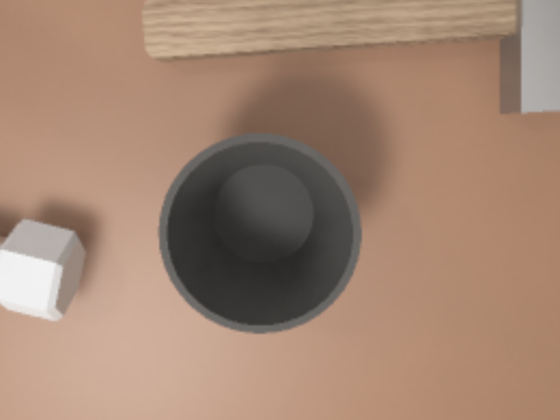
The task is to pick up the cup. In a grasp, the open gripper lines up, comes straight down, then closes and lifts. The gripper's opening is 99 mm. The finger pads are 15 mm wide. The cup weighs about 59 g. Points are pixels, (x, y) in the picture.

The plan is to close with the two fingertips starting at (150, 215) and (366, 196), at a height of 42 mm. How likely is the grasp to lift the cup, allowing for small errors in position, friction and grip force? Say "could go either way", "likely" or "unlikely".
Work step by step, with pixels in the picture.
Way in: clear.
The fingers overlap it by 30 mm from their tips.
Width at the pads: 77 mm
Once gripped, the pads press on it head-on.
Weight: about 59 g
Center of mass: (262, 222), 9 mm horizontally from the middle of where it's gripped
The pads can hold that.
Answer: likely
